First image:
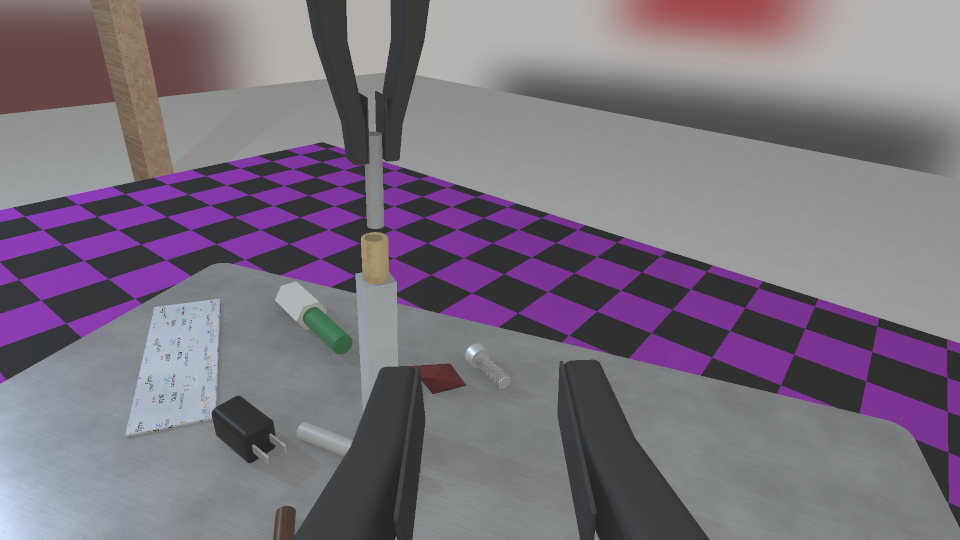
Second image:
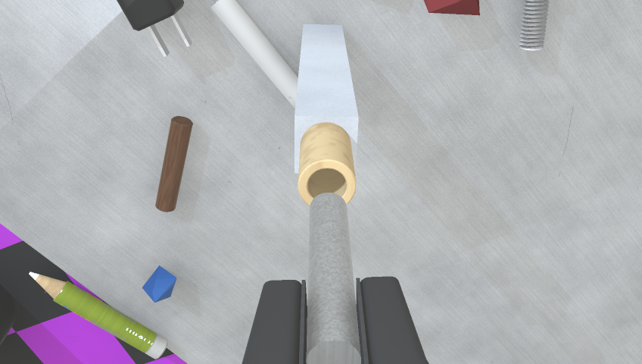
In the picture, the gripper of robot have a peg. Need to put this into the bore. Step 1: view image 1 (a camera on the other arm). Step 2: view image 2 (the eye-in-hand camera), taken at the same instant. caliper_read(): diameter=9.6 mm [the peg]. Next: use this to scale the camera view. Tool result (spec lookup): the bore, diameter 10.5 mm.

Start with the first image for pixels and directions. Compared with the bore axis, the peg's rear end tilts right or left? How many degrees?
0.0°
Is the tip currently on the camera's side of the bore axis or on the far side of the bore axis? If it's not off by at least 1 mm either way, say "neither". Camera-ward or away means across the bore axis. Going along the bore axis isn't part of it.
camera's side
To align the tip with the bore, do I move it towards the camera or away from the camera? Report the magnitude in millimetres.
away, 2 mm
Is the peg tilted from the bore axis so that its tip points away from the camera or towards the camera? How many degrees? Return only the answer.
0.0°
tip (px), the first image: (375, 225)
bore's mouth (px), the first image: (374, 237)
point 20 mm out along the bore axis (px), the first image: (373, 205)
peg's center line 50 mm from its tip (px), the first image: (372, 138)
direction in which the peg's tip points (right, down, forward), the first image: [-0.06, 0.88, 0.47]
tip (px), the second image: (328, 208)
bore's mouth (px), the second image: (327, 186)
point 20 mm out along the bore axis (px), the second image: (328, 226)
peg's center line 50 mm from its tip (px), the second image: (333, 350)
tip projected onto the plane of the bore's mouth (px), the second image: (327, 193)
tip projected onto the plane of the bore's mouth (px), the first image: (376, 238)
